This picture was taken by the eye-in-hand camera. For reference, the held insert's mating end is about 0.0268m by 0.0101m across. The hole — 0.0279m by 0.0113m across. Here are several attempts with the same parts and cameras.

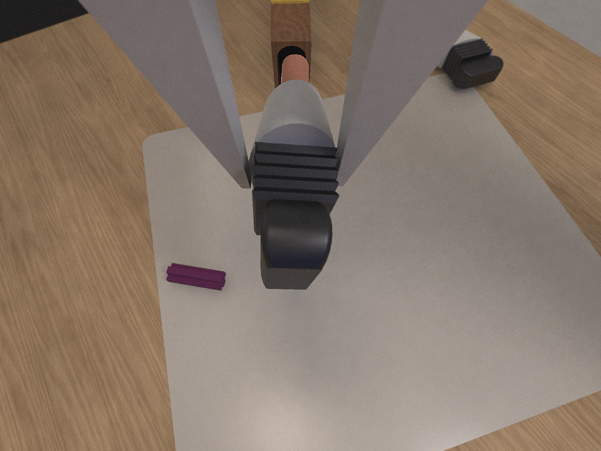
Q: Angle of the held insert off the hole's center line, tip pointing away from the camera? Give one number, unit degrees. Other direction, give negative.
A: 0
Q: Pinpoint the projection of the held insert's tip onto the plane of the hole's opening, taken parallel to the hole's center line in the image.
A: (292, 59)
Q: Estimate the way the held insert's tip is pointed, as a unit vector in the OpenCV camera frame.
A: [0.01, -0.94, 0.34]
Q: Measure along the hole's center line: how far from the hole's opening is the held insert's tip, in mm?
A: 10.8 mm

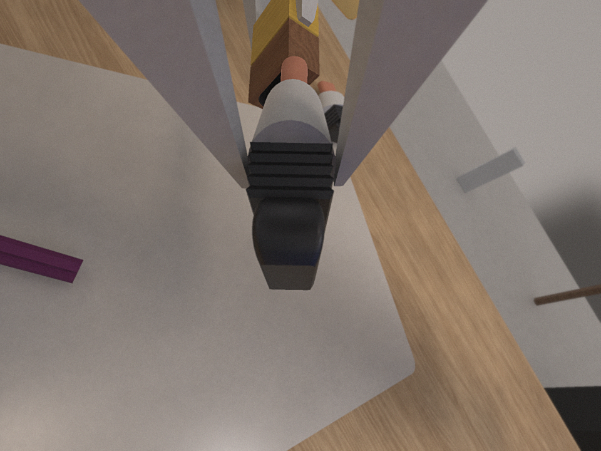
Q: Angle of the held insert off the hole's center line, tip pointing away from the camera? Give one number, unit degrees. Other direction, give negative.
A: 2
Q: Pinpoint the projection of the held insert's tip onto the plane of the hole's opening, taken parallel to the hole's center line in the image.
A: (294, 73)
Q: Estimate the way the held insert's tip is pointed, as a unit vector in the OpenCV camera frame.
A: [0.02, -0.93, 0.37]
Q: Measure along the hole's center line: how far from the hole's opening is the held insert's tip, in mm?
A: 4.6 mm

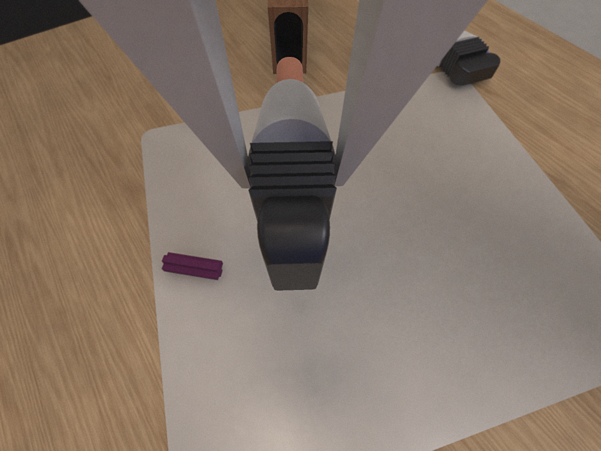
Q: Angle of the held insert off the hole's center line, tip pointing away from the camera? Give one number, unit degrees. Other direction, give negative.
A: 0
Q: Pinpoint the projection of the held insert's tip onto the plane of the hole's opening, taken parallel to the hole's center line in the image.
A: (288, 43)
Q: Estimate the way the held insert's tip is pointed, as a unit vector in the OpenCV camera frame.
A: [-0.03, -0.92, 0.38]
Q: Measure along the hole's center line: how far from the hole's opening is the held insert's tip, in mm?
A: 22.4 mm

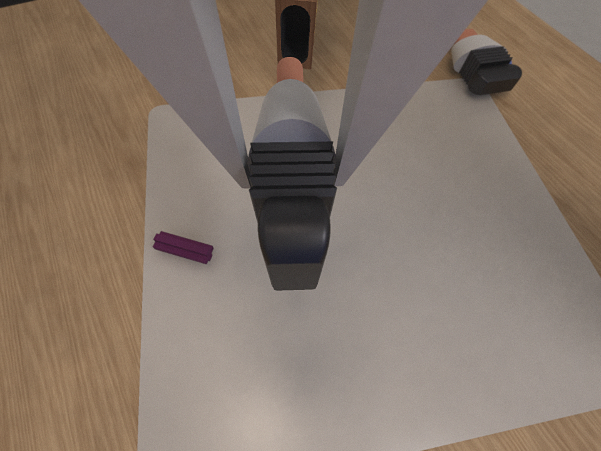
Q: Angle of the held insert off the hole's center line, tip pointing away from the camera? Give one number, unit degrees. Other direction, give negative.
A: 3
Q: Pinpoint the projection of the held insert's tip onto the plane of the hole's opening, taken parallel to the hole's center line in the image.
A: (294, 42)
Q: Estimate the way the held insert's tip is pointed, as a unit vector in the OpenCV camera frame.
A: [-0.03, -0.92, 0.38]
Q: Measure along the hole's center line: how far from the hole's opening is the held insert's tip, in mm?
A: 22.4 mm

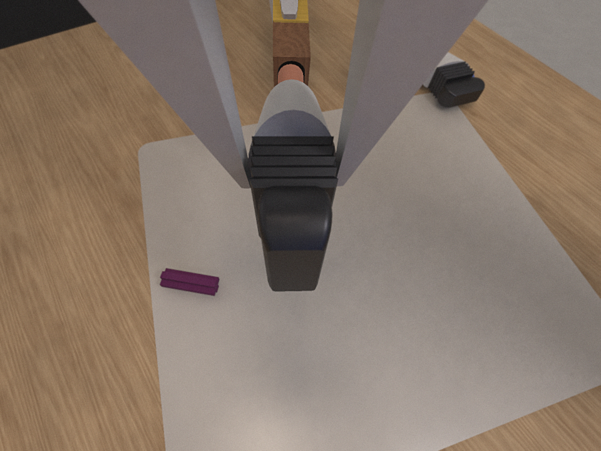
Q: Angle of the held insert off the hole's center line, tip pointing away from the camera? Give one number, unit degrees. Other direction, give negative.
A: 6
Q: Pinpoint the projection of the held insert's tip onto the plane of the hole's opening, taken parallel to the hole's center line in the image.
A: (289, 68)
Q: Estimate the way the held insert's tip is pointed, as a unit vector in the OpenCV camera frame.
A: [-0.03, -0.88, 0.47]
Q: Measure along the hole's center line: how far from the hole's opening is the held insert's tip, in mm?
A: 13.1 mm

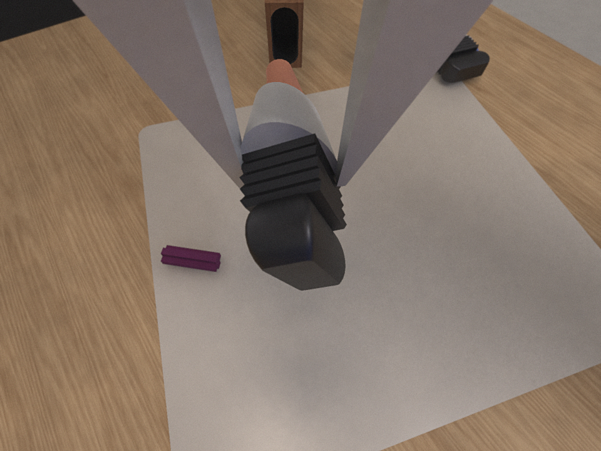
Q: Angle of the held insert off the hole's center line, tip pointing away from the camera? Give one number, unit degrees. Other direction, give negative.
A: 0
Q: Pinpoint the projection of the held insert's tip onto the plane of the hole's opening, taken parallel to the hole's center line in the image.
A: (284, 32)
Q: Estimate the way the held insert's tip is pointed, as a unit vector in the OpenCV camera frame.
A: [-0.09, -0.92, 0.39]
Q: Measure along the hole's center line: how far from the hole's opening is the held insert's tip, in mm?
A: 30.1 mm

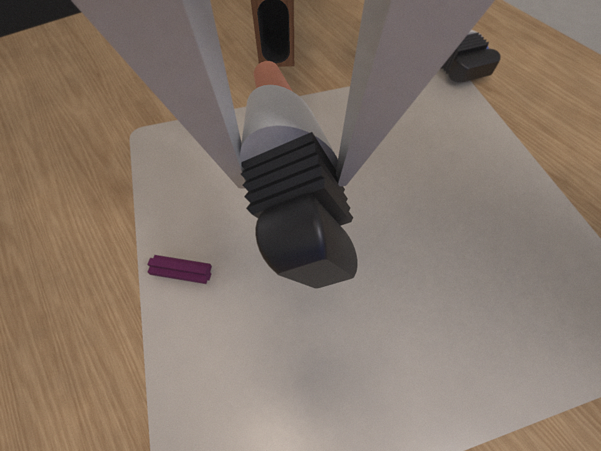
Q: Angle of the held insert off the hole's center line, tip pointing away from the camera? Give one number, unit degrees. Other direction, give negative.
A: 1
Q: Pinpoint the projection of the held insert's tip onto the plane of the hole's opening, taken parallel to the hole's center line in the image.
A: (275, 51)
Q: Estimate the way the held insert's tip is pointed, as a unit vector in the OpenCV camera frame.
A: [-0.20, -0.90, 0.37]
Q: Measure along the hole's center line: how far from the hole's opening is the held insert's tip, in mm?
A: 18.7 mm

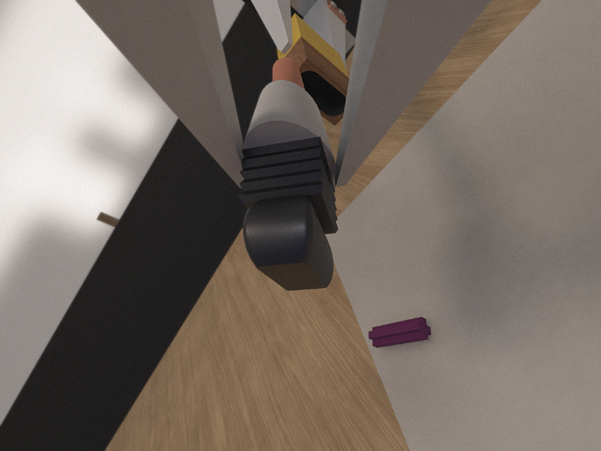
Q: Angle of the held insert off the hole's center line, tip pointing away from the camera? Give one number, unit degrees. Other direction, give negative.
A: -15
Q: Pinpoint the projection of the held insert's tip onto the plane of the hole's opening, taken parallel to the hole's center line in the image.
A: (289, 75)
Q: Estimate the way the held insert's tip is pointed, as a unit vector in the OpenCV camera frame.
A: [-0.03, -0.92, 0.38]
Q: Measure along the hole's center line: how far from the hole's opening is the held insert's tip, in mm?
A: 6.5 mm
